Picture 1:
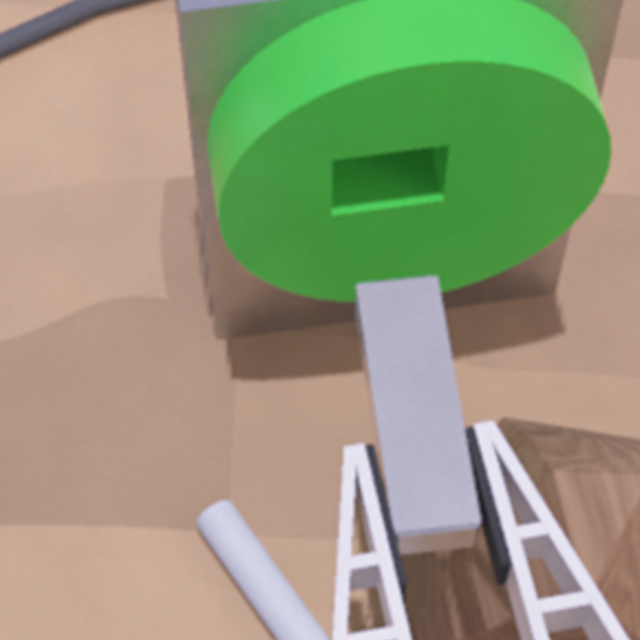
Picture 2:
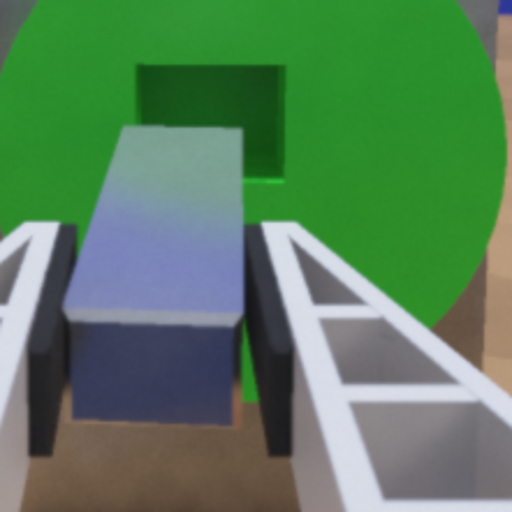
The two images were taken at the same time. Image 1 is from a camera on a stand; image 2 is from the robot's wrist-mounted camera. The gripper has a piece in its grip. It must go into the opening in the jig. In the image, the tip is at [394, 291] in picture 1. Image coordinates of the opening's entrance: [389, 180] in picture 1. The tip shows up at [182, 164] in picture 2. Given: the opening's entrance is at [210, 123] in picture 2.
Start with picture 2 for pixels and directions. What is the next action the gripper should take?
Tilt the piece's tail end 2 degrees right and 3 degrees up in the image, pivoting on its tip. Move the piece 3.7 mm right. Then guide it straight in.

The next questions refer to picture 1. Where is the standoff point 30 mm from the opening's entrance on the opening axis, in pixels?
[418, 310]

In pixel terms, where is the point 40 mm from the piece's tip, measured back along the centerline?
[427, 488]

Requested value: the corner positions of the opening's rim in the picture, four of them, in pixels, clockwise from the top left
[332, 160], [449, 144], [443, 200], [331, 215]

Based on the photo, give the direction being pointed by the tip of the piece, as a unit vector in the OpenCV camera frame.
[-0.11, -0.89, 0.43]

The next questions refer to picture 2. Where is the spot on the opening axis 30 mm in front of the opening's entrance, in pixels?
[212, 185]

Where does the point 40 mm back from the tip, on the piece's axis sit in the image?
[160, 315]

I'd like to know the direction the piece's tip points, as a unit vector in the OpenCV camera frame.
[0.07, -0.20, 0.98]

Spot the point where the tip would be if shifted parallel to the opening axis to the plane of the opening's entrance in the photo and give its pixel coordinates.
[185, 115]

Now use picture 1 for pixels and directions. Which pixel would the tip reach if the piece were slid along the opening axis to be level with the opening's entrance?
[370, 179]

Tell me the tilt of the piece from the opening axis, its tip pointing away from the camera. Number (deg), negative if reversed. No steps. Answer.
-3

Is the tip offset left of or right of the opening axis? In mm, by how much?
Left, 3.4 mm

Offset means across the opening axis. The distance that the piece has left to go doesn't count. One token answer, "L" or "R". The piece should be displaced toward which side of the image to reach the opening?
R
